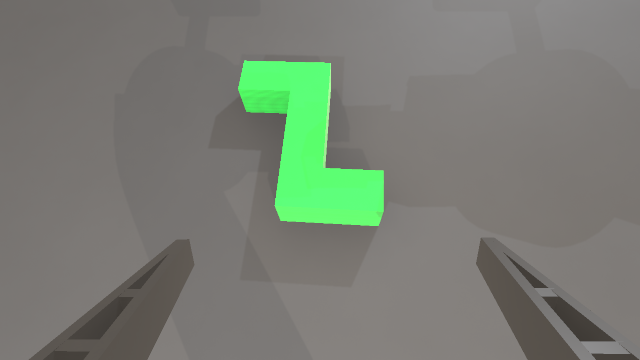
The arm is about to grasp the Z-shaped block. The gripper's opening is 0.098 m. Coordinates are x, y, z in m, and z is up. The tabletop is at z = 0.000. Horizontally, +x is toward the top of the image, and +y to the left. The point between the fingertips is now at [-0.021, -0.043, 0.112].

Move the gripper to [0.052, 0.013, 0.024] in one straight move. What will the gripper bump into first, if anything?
The Z-shaped block

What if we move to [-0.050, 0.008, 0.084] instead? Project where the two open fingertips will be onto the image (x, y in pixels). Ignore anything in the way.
[75, 345] and [328, 346]

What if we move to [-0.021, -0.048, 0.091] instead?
[221, 265] and [469, 264]

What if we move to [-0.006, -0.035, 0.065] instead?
[214, 245] and [418, 244]

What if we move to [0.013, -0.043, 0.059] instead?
[239, 214] and [427, 212]

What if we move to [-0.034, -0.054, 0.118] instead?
[211, 288] and [529, 287]

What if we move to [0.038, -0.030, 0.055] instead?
[221, 176] and [396, 173]

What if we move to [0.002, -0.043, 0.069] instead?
[231, 227] and [435, 225]

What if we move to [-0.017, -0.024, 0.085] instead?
[171, 259] and [404, 258]
